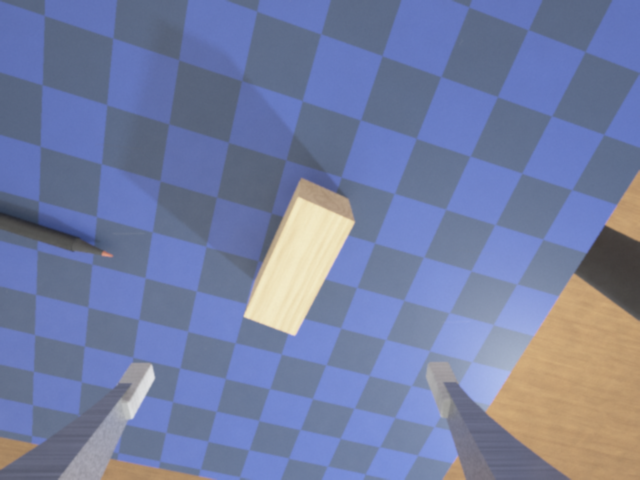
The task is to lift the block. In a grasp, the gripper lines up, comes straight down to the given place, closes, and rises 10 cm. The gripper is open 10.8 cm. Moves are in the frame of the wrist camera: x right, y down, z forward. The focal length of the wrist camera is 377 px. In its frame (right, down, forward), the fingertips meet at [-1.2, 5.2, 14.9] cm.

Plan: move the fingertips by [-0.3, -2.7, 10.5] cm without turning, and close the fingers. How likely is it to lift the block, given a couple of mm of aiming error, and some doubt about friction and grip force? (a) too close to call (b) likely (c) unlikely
b

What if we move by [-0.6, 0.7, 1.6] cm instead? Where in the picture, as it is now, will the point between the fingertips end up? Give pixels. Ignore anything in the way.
[280, 373]

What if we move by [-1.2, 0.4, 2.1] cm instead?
[267, 362]

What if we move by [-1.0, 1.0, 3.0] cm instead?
[274, 369]

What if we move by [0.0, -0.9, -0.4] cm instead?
[289, 350]
